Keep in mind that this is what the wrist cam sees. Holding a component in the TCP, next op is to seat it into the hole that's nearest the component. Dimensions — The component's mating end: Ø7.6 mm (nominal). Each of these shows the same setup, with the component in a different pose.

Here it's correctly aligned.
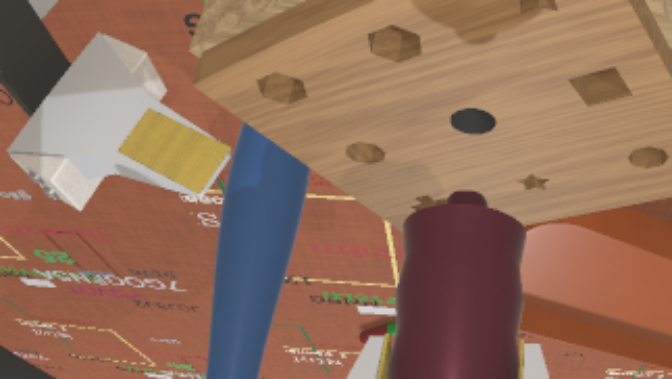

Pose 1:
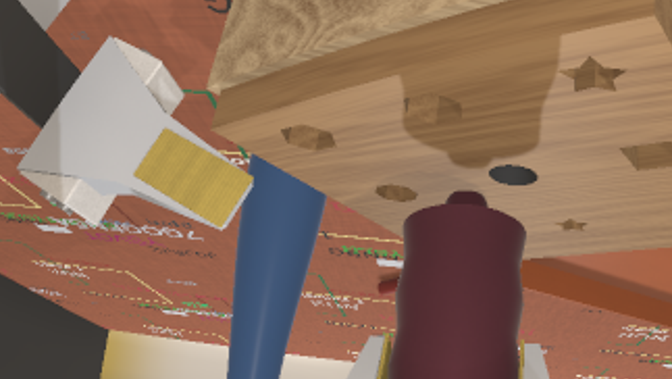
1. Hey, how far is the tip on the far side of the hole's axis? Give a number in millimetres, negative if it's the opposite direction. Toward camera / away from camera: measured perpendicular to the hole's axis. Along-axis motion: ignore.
+2.7
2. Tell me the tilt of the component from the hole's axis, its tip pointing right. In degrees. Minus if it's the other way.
-2
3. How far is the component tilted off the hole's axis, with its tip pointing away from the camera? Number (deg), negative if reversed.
+6
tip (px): (467, 198)

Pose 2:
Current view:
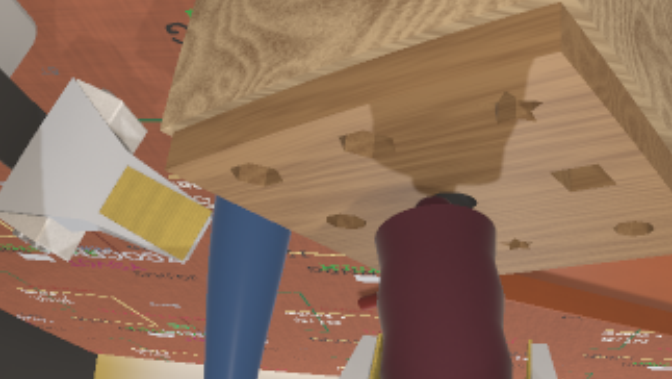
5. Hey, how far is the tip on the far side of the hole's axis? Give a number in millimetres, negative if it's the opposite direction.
-1.2
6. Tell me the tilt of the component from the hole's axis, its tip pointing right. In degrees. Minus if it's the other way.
-8
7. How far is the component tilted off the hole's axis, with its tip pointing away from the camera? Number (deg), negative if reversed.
+12
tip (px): (433, 206)
